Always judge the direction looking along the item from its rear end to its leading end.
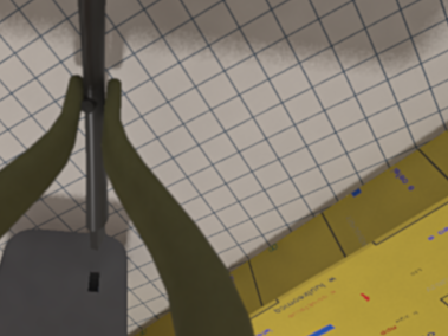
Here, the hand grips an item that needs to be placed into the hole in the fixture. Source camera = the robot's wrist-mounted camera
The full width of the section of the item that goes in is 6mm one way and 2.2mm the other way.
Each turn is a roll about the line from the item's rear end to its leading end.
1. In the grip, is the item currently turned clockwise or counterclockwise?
Clockwise
